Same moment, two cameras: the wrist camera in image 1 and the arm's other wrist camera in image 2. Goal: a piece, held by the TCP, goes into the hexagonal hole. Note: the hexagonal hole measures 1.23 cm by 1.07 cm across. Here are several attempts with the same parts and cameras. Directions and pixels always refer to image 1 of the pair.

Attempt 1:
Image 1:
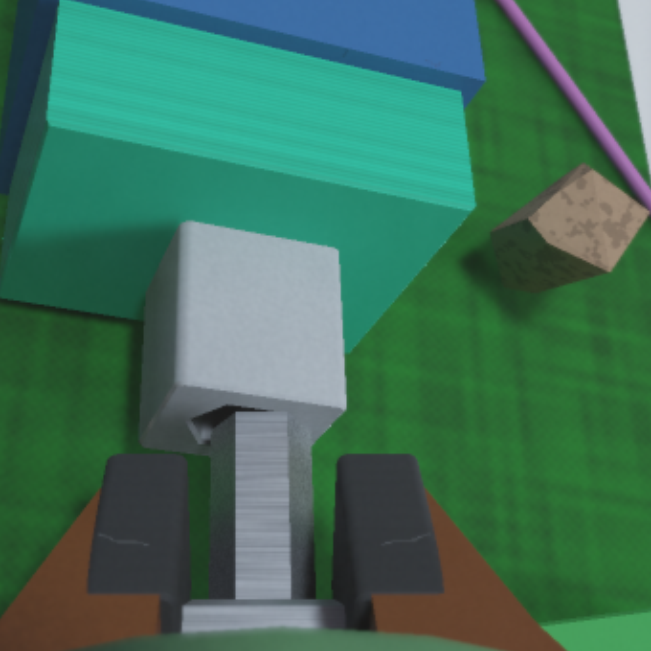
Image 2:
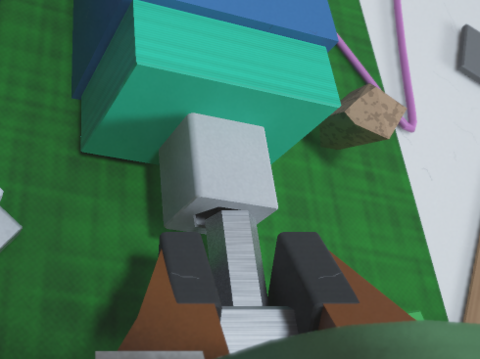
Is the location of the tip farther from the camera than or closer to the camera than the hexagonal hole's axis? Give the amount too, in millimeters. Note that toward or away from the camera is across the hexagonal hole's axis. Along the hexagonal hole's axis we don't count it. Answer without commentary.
0.2 mm farther
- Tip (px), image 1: (260, 430)

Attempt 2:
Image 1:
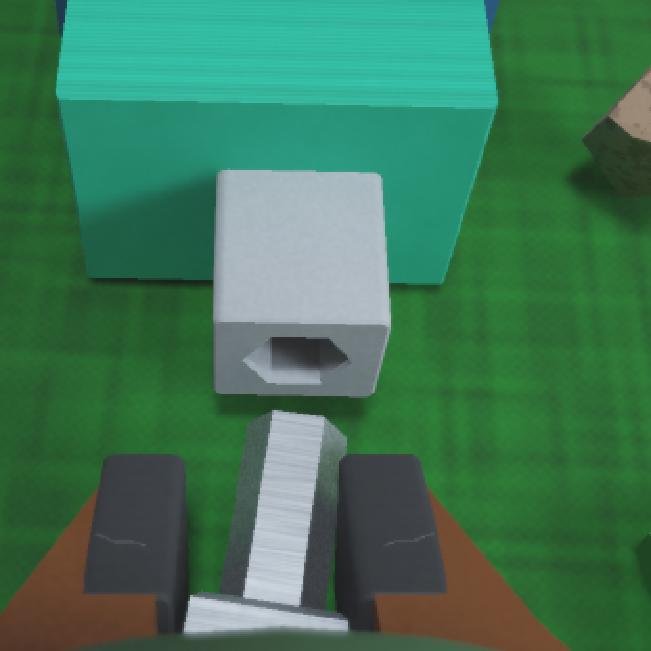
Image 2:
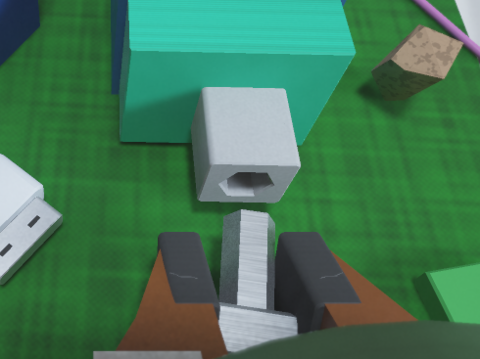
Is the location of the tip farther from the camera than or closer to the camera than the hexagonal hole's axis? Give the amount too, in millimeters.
1.6 mm farther
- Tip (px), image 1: (297, 430)

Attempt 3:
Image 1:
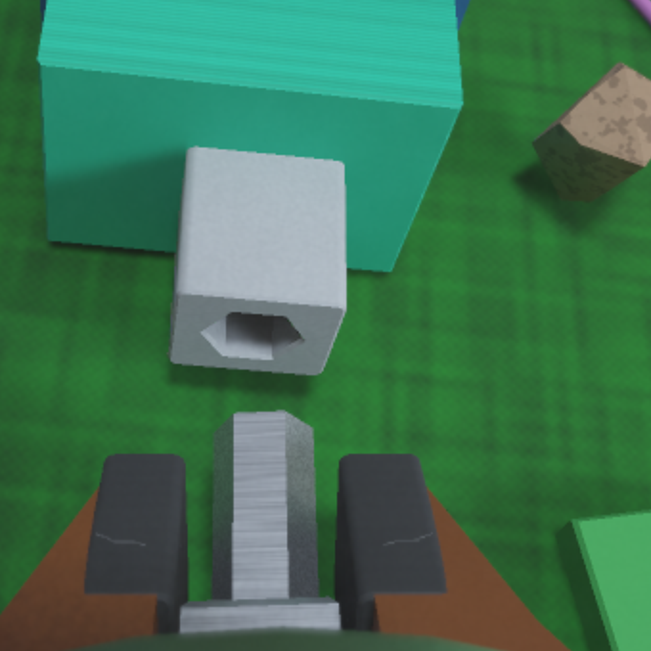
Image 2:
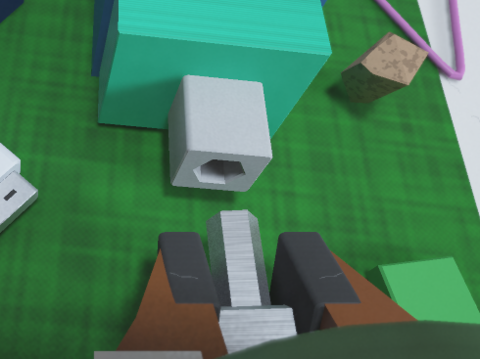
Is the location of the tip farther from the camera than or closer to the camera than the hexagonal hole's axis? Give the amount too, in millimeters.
1.2 mm closer
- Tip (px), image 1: (263, 430)

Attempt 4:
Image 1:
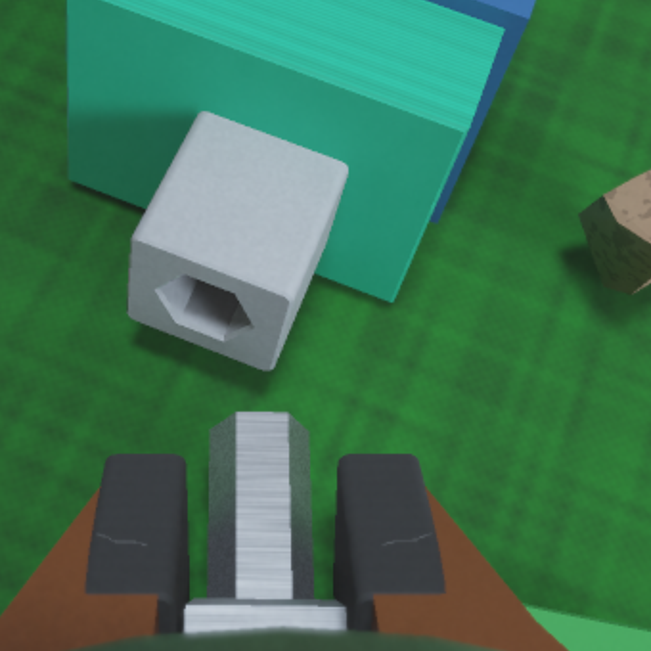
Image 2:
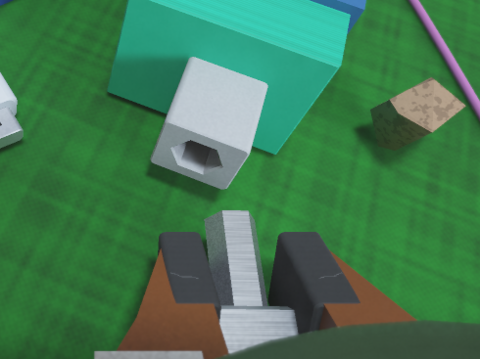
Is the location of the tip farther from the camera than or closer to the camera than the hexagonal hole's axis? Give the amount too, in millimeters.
1.5 mm farther
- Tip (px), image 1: (259, 430)

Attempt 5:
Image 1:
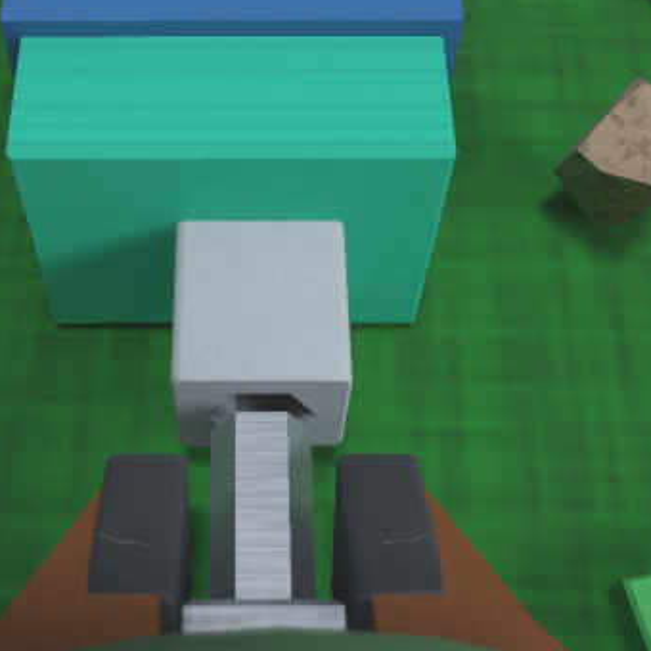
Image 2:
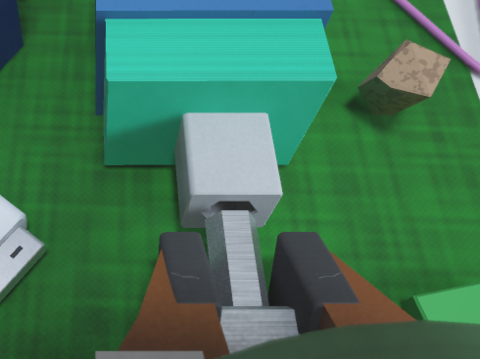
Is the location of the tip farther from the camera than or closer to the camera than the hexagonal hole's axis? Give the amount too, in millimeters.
0.0 mm
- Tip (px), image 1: (260, 430)

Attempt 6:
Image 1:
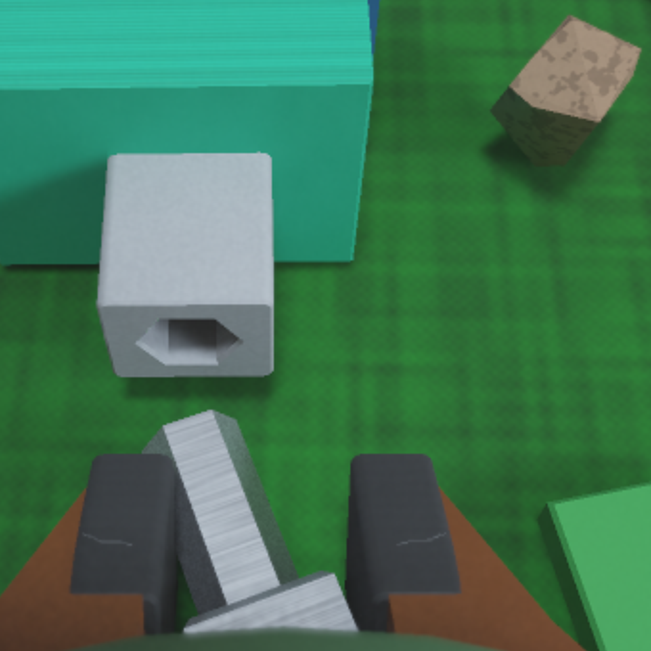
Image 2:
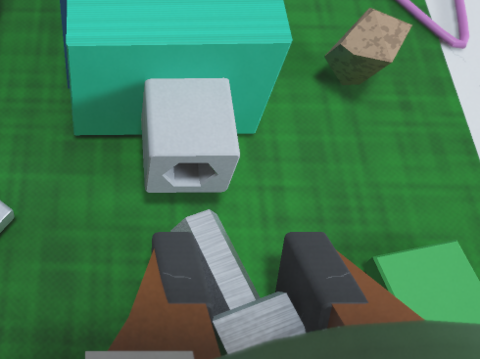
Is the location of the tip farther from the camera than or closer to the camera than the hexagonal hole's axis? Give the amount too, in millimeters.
1.9 mm farther
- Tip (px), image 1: (189, 435)
